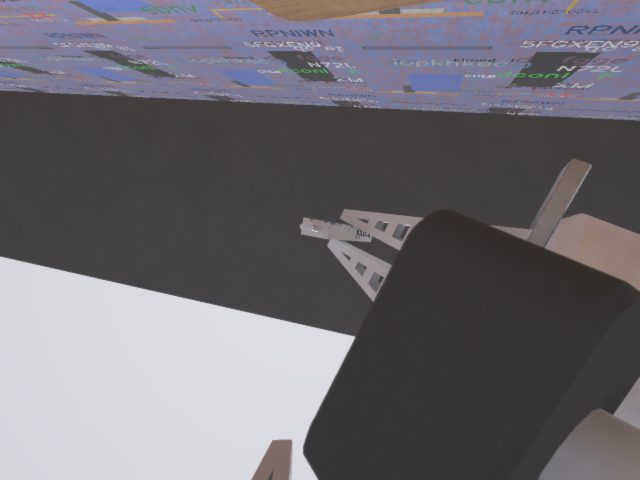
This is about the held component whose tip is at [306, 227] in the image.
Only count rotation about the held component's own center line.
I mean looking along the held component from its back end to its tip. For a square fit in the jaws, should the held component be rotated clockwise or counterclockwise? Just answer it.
Counterclockwise
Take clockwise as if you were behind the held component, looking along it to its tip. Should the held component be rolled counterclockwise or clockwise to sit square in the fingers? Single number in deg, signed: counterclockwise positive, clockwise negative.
16
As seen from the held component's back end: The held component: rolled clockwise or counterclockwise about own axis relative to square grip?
Clockwise
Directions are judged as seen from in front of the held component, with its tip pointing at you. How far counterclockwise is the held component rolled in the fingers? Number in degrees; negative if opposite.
16
